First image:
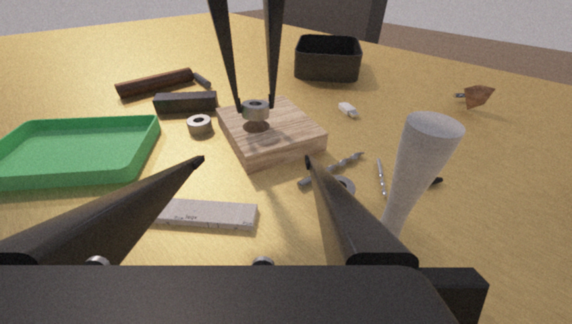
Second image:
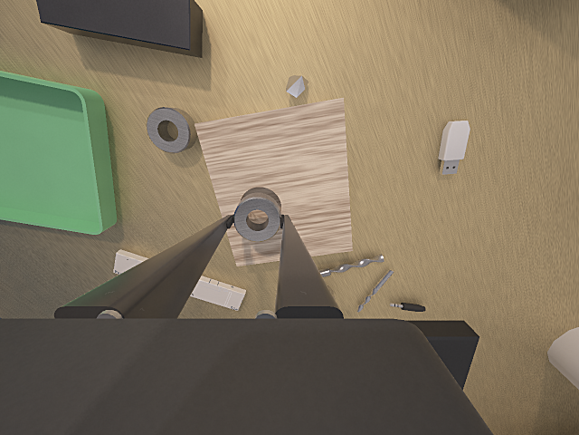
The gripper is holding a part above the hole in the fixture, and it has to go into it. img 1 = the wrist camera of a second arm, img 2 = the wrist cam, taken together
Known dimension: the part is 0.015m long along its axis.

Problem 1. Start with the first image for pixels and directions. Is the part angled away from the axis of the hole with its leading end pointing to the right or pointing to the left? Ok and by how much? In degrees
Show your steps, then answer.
Leading end at x=255, y=115
10 mm back along its center line: x=255, y=107
If it were straight, that would be at x=254, y=108
The difference has a component of 0.6 px to the right
At about 0.87 px/mm, that's 0.6 / 0.87 = 0.7 mm
Its back end leans asin(0.7 / 10) = 4° that way, so its leading end points to the left
So: 4 degrees left
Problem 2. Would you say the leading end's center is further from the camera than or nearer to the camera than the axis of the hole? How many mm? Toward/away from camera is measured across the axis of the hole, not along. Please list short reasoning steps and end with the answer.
The first image: leading end at x=255, y=115, hole at x=256, y=126
The second image: leading end at x=258, y=214, hole at x=260, y=207
Let g be the gap along the axis, d the offset away from the first image's camera, and s the offset to the right in the first image
s ≈ 0.0 mm
In the first image it looks 12.2 mm out along the axis: 0.86 g + 0.51 d = 12.2
In the second image it looks 5.4 mm out along the axis: 0.38 g - 0.92 d - 0.14 s = 5.4
Solving: g = 14.2 mm, d = 0.0 mm
So: 0.0 mm
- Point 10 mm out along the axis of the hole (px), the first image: x=255, y=118
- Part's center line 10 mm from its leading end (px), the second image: x=257, y=218
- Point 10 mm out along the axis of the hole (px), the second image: x=259, y=211
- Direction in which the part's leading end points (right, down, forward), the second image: [-0.08, -0.31, 0.95]
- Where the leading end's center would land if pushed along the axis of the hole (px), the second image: x=260, y=207
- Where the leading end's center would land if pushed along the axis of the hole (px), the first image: x=256, y=126
